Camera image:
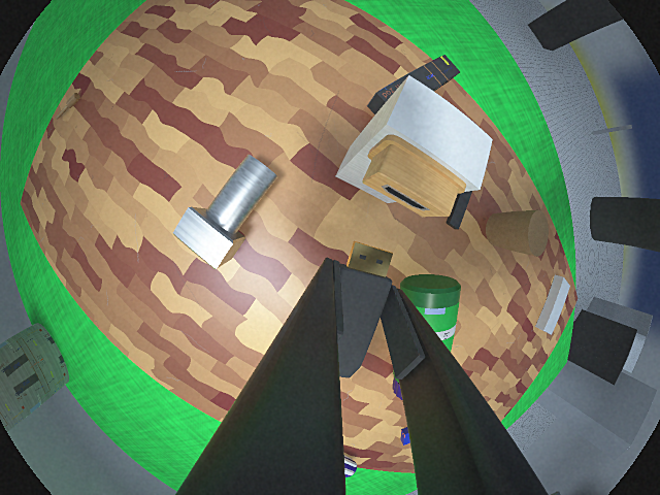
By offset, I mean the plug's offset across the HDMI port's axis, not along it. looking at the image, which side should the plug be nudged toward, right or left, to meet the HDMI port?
right

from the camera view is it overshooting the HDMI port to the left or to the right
to the left

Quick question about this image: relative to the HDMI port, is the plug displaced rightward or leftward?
It's displaced leftward.

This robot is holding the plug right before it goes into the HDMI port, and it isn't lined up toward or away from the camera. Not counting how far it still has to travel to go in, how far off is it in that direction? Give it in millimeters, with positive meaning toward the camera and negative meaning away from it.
-6.7 mm

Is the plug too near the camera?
No

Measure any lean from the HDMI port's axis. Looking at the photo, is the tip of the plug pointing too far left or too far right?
It's pointing too far left.

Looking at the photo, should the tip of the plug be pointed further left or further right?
It should be pointed further right.

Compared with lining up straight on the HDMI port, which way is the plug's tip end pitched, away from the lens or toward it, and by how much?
Toward the lens, 3°

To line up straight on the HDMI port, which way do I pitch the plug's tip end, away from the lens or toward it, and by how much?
Away from the lens, 3°

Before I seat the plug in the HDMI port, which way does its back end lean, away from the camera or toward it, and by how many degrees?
Away from the camera, by 3 degrees.
